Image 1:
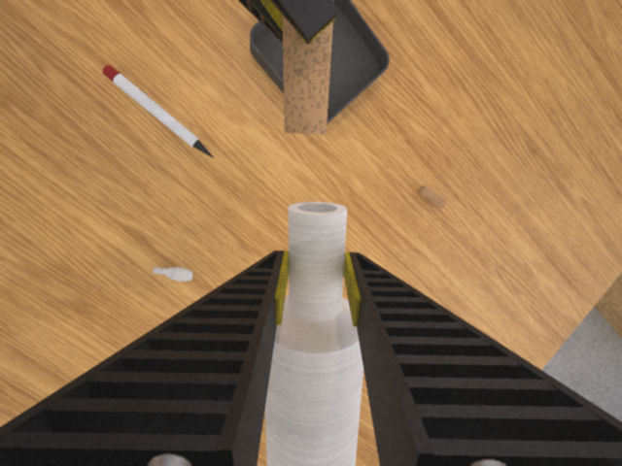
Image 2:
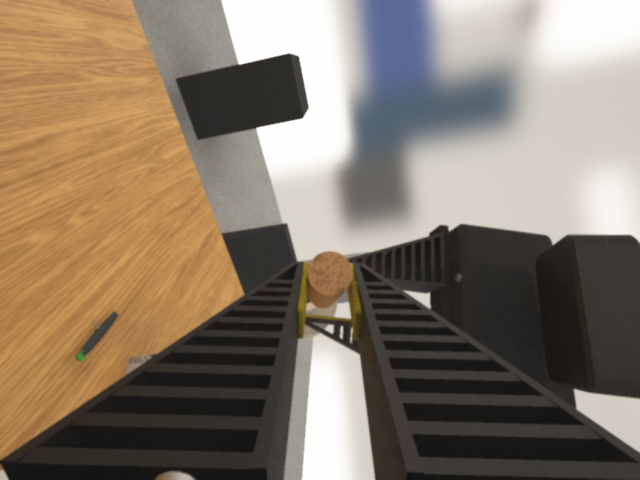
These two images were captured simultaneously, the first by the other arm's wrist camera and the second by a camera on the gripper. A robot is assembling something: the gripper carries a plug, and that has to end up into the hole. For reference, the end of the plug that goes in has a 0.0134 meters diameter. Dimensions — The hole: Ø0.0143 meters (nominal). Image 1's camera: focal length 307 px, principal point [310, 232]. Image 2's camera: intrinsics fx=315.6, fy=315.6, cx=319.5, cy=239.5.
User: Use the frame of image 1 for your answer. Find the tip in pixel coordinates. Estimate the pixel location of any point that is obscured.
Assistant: [305, 133]

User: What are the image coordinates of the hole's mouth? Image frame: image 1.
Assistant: [317, 207]

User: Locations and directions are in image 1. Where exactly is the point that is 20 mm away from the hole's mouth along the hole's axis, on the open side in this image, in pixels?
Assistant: [319, 150]

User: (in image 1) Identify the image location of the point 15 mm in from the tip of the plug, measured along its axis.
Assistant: [306, 78]

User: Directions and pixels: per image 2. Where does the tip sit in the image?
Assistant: [322, 293]

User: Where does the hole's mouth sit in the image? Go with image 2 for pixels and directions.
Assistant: [303, 290]

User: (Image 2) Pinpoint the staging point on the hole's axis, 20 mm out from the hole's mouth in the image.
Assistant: [302, 282]

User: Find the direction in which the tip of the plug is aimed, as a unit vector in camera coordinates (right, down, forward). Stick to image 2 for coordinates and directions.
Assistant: [-0.05, 0.32, 0.94]

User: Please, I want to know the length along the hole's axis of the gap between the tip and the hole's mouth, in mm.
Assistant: 25

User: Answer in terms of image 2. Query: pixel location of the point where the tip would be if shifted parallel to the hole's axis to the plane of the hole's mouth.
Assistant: [321, 301]

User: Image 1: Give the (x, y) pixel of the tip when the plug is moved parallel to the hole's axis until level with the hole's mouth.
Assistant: [304, 213]

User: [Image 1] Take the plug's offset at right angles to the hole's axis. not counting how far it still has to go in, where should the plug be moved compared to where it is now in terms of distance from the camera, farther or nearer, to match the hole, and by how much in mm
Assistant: farther, 10 mm
